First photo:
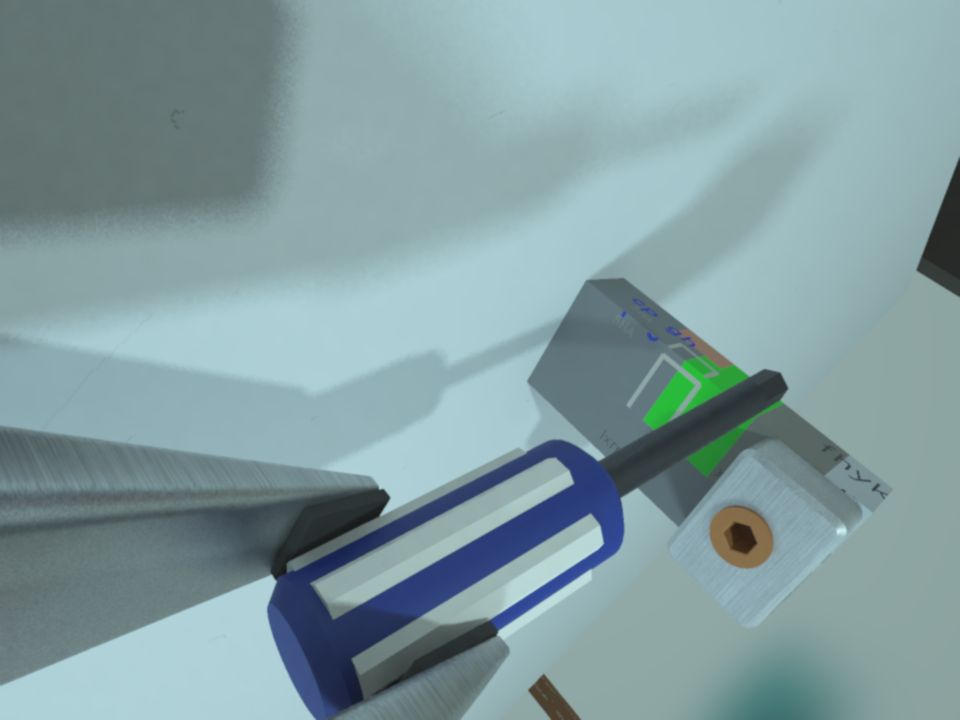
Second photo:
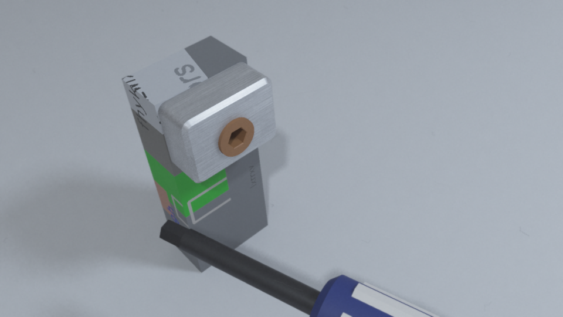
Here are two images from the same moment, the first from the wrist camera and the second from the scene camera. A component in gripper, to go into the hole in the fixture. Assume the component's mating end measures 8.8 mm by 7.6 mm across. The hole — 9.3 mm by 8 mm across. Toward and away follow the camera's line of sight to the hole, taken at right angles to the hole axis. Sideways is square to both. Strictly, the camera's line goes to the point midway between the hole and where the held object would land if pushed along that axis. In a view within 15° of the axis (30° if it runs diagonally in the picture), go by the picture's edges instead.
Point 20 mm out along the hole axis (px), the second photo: (270, 162)
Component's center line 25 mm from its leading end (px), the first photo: (712, 419)
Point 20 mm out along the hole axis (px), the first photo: (709, 561)
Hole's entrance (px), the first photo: (739, 537)
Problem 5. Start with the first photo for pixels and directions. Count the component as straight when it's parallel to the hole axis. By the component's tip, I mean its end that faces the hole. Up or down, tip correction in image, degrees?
Down 2°
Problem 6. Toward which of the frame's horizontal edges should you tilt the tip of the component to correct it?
Toward the bottom edge
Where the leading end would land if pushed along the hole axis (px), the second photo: (159, 222)
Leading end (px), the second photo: (165, 229)
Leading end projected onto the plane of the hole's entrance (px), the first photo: (779, 381)
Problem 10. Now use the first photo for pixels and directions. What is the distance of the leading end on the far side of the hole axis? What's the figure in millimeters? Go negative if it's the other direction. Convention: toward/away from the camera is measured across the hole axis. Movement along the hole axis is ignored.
-35.0
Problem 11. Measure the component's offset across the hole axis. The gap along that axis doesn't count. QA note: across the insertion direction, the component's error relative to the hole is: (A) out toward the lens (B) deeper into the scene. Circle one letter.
A
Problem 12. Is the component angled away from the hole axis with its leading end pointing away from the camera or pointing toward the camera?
Toward
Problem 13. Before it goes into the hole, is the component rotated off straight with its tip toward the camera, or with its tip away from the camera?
It's rotated with its tip toward the camera.
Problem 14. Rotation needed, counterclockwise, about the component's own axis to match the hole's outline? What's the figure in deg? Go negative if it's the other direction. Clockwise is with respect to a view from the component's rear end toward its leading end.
0
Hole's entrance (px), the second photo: (237, 138)
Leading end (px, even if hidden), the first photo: (773, 383)
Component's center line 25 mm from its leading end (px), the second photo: (219, 255)
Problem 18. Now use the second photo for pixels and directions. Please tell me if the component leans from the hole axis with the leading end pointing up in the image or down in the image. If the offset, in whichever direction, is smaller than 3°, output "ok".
Down
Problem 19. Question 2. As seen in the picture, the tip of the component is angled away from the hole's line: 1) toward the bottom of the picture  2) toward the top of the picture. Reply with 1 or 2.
1
